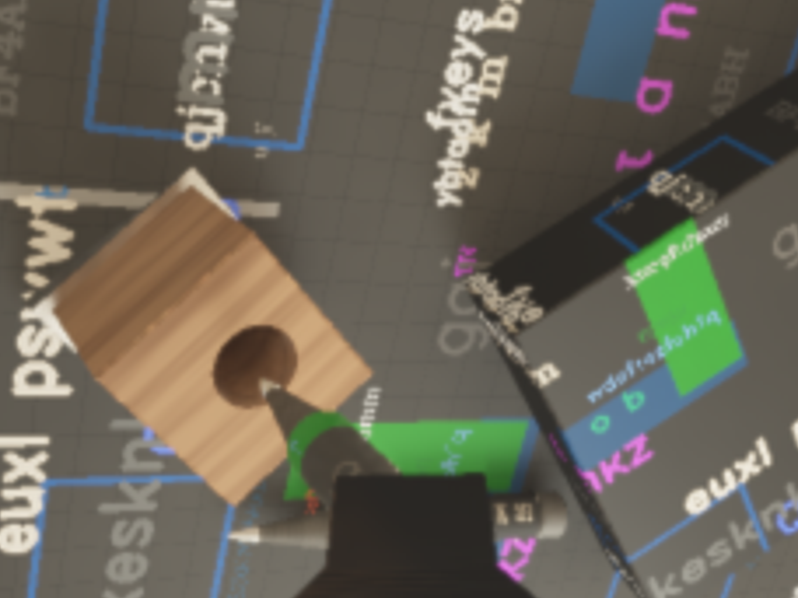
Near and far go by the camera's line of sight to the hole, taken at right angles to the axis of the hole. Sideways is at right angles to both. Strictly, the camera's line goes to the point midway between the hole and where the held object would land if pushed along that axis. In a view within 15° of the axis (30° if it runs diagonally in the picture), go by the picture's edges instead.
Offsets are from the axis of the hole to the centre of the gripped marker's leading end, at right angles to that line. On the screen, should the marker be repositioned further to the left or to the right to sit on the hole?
It should be repositioned further to the right.

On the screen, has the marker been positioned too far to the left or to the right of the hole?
It has been positioned too far to the left.
